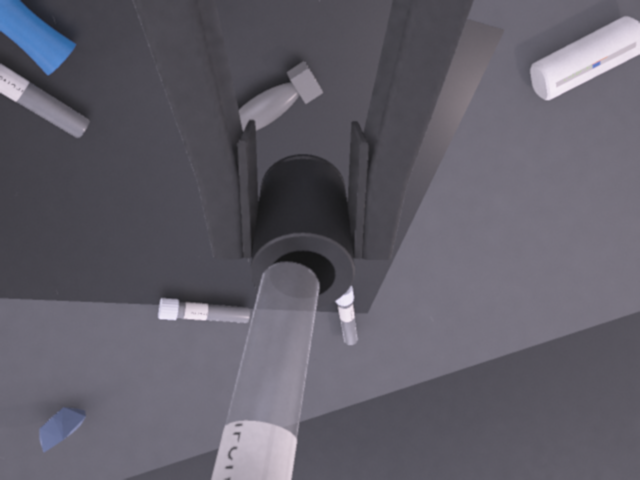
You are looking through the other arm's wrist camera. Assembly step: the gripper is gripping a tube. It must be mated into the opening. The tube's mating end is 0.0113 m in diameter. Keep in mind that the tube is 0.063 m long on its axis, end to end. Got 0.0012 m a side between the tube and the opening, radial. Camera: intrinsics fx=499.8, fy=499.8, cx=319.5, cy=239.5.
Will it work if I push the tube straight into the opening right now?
Not yet. Tilt the tube's rear end 7.6° to the right and 8.5° toward the viewer, pivoting on its leading end. Move the tube 2.3 mm to the right and 3.1 mm away from the viewer. Then slide it straight in.
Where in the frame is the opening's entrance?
(302, 275)
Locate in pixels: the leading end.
(291, 278)
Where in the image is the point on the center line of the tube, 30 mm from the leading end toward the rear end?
(261, 429)
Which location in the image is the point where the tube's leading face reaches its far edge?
(291, 294)
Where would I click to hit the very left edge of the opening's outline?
(269, 274)
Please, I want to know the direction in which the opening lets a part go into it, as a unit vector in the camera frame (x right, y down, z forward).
[-0.02, -0.63, 0.77]
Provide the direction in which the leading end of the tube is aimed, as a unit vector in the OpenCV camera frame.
[0.12, -0.73, 0.67]
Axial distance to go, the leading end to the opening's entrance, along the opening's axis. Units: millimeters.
4.3 mm
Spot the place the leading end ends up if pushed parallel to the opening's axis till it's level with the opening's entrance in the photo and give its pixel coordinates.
(291, 264)
